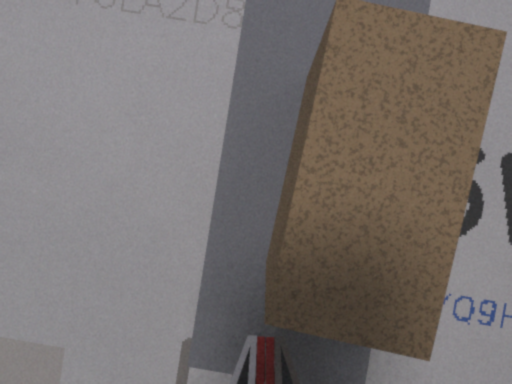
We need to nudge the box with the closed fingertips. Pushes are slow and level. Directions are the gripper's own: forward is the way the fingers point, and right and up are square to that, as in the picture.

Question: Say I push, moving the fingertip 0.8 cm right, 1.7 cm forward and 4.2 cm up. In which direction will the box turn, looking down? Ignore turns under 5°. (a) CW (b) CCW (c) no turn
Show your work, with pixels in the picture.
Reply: The push goes from (265, 352) to (293, 203).
In the picture, it goes mostly up.
The center of mass is at (351, 180). Projected to the push's height, it's at (339, 180).
The push's line passes left of the center of mass.
Pushing up, left of the center of mass, turns it clockwise.
Answer: a

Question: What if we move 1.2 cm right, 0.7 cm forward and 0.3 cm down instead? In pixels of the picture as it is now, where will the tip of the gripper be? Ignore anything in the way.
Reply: (303, 344)
